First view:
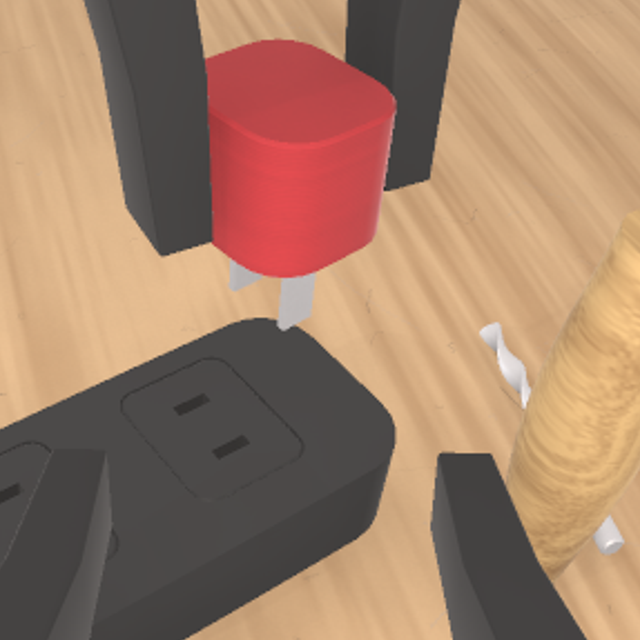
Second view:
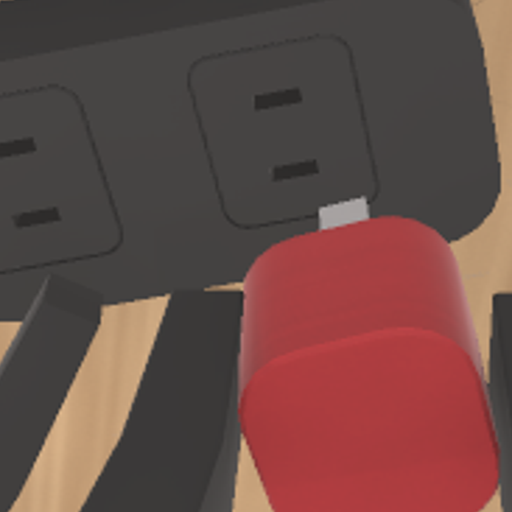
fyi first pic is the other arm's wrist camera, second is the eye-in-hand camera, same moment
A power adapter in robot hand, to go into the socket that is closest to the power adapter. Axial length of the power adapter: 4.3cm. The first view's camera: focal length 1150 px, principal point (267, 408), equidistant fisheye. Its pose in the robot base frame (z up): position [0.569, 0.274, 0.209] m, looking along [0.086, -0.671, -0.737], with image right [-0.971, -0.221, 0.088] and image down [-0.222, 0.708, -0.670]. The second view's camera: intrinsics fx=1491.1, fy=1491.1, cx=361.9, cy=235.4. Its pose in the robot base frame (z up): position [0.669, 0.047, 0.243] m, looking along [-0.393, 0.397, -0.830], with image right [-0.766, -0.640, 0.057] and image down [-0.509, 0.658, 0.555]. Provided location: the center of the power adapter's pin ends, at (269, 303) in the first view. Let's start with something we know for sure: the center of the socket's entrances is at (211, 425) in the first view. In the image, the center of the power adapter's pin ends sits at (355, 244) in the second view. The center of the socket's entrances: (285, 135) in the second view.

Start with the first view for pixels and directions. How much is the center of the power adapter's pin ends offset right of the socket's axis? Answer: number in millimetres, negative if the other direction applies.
8.2
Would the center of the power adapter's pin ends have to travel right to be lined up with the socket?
no
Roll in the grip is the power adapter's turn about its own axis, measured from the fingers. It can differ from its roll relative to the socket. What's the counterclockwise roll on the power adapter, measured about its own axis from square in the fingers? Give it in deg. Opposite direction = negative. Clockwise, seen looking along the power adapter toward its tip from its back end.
15
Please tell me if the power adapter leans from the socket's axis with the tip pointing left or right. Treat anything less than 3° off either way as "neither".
neither
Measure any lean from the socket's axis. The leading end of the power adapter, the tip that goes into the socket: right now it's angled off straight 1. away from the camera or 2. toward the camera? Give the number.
2
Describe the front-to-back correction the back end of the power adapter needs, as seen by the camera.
Leaning toward the camera
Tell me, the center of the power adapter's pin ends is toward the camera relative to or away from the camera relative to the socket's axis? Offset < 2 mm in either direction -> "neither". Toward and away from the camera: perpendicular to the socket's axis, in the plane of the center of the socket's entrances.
away
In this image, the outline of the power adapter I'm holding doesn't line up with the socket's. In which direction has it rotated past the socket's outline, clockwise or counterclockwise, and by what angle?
Counterclockwise, 4°.
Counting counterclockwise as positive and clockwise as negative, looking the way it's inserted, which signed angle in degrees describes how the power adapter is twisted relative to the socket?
4°
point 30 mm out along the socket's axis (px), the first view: (220, 308)
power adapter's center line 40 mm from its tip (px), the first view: (286, 103)
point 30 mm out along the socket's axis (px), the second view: (288, 246)
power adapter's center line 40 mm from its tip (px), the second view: (371, 431)
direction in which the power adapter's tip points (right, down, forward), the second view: [-0.05, -0.52, 0.85]
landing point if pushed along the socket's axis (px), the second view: (345, 138)
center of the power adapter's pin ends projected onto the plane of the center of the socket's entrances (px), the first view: (255, 414)
